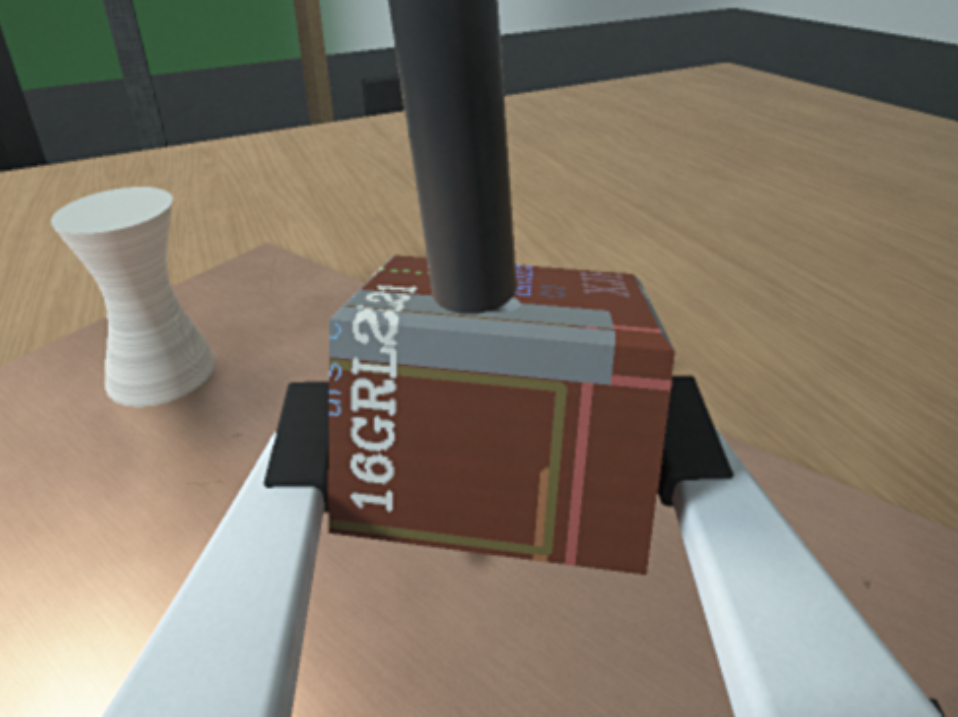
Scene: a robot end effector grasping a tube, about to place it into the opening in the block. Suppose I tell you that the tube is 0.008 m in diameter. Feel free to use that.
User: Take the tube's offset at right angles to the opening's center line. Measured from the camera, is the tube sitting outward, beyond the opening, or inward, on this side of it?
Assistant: Inward
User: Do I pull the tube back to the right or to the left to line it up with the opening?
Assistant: right
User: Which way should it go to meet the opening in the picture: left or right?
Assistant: Right
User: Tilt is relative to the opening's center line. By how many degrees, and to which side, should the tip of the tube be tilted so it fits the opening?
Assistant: 7° to the left
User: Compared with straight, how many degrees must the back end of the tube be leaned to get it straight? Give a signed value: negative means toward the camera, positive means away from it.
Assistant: +20°
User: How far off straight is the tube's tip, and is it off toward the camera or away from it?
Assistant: 20°, away from the camera
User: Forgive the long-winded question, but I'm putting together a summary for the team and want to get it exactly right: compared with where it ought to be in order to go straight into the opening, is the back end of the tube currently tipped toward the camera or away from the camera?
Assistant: Toward
